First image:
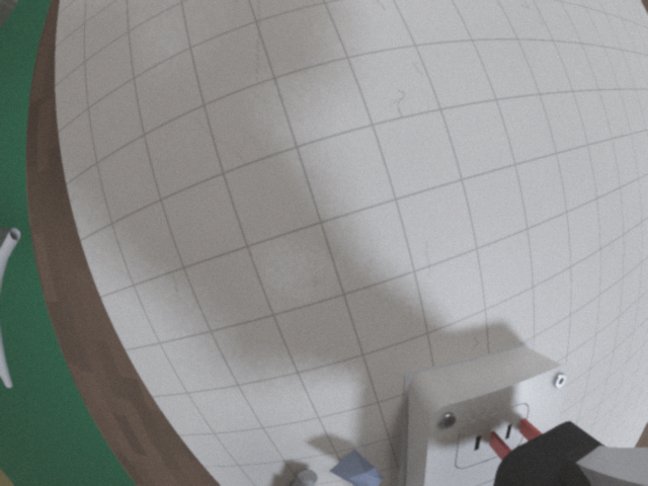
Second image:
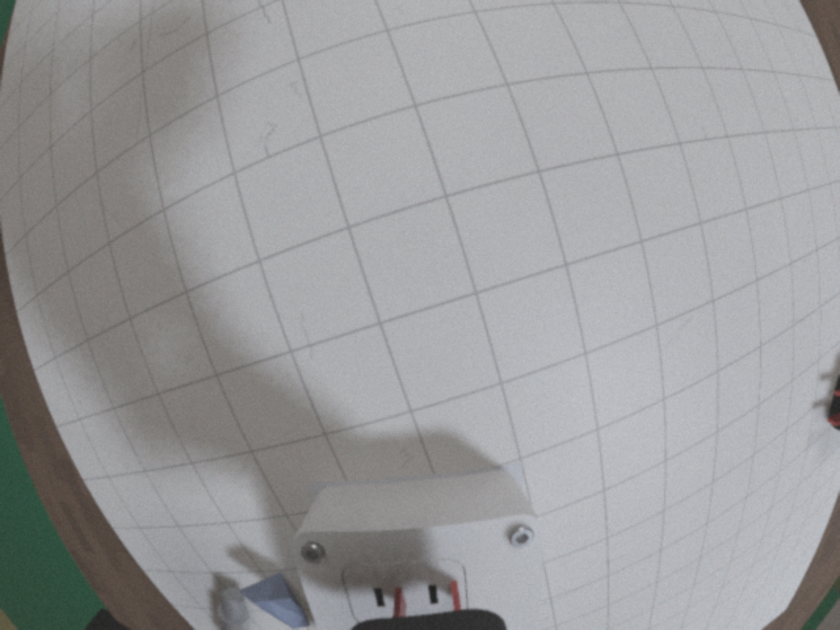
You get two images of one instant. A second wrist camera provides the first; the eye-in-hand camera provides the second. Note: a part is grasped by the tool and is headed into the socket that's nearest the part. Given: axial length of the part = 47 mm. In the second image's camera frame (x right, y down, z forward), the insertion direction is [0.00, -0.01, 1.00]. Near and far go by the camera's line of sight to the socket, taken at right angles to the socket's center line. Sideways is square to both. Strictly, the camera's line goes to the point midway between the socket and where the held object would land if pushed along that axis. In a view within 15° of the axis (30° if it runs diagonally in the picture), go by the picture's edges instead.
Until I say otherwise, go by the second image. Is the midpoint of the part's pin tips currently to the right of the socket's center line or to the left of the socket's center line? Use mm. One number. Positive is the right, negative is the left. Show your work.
Tip at (428, 592), socket at (406, 596)
Gap along the axis ≈ 0.2 mm
Pushed straight in, it lands at (428, 592)
Its miss has a component of 21.9 px to the right
Scale that way ≈ 4.3 px/mm
Offset = 21.9 / 4.3 = 5.1 mm
Answer: 5.1
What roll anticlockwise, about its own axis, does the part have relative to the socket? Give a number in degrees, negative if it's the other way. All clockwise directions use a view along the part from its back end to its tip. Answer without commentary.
3
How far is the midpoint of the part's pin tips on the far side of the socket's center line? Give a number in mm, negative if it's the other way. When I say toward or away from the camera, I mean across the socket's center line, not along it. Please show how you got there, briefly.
The second image: tip at (428, 592), socket at (406, 596)
The first image: tip at (506, 431), socket at (493, 437)
Let g be the gap along the axis, d the offset away from the second image's camera, and s the offset to the right in the second image
s ≈ 5.1 mm
In the second image it looks -1.2 mm out along the axis: 0.69 g + 0.73 d - 0.03 s = -1.2
In the first image it looks 4.9 mm across the axis (right is positive): -0.66 d + 0.75 s = 4.9
Solving: g = 0.2 mm, d = -1.6 mm
Answer: -1.6
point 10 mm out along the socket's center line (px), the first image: (507, 453)
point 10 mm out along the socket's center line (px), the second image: (404, 625)
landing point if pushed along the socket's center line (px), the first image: (506, 430)
